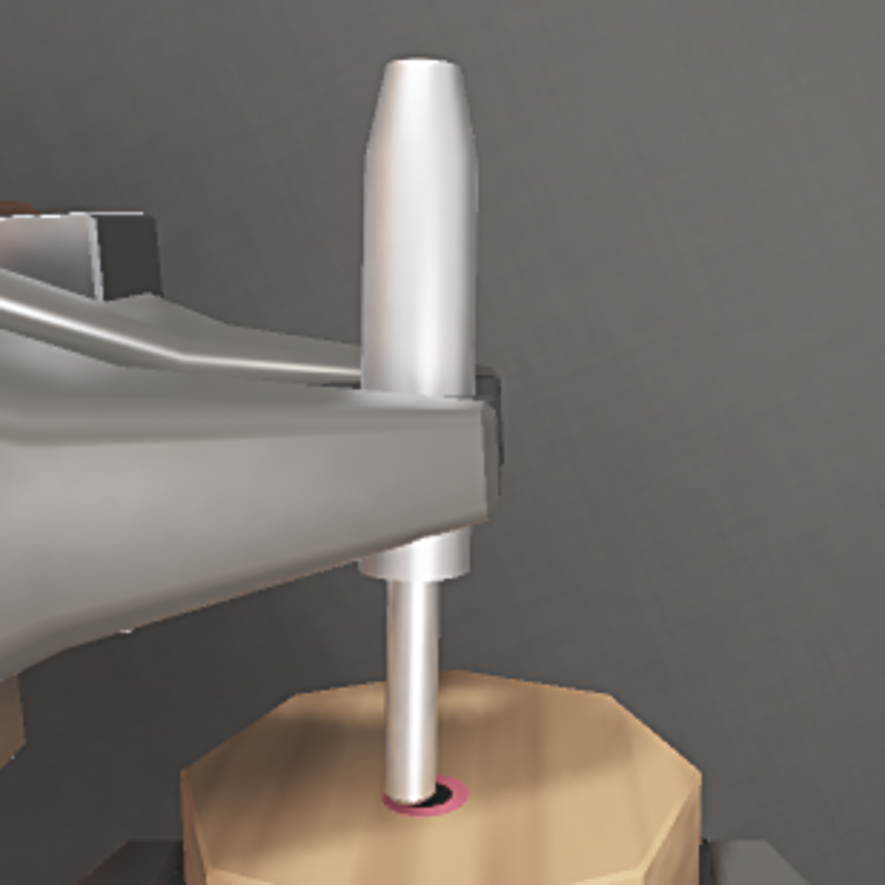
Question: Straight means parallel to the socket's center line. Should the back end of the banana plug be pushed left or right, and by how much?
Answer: Left, 2°
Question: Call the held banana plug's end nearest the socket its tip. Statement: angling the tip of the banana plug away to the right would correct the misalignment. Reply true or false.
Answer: true
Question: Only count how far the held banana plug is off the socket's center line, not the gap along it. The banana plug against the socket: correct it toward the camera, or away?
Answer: away
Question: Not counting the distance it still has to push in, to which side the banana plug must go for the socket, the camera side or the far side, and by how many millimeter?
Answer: To the far side, 1.9 mm.
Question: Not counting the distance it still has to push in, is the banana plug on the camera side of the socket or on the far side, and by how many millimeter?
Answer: On the camera side, 1.9 mm.
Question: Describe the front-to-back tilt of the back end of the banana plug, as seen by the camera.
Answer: Leaning away from the camera
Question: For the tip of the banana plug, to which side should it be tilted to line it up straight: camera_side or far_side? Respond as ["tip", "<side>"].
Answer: ["tip", "far_side"]
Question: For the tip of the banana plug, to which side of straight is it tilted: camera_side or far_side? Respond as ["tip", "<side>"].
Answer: ["tip", "camera_side"]
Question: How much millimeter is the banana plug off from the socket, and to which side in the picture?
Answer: 1.3 mm to the left
